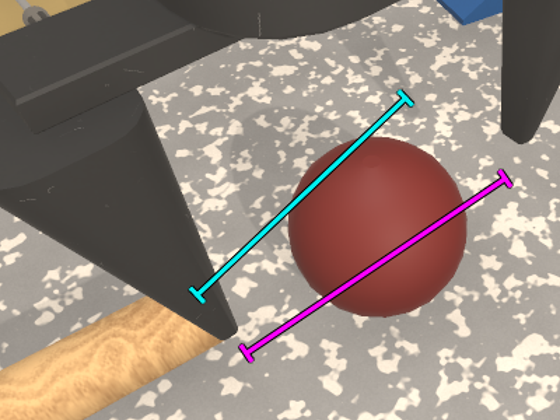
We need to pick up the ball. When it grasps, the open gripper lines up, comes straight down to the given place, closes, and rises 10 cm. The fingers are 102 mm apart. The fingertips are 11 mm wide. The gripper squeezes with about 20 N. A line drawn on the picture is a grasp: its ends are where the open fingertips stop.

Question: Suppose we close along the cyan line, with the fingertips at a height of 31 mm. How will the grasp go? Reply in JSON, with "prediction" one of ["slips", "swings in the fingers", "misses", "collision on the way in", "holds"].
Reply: {"prediction": "slips"}
